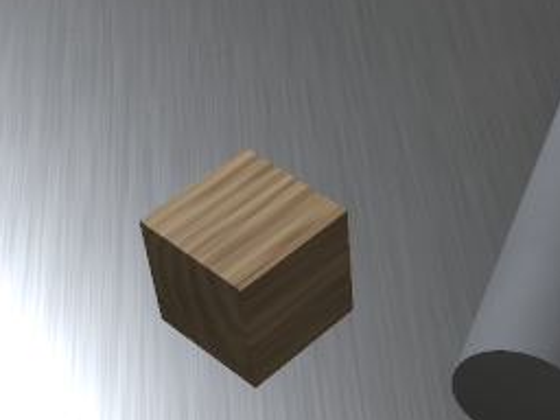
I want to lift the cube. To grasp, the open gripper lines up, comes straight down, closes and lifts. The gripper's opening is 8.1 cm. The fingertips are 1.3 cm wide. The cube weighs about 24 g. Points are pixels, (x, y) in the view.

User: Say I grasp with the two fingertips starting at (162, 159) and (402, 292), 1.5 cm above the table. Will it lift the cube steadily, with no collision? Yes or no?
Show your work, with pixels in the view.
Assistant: Way in: clear.
The fingers overlap it by 2.0 cm from their tips.
Width at the pads: 3.4 cm
Once gripped, the pads press on it head-on.
Weight: about 24 g
Center of mass: (250, 266), 1.6 cm horizontally from the middle of where it's gripped
The pads can hold that.
Answer: Yes
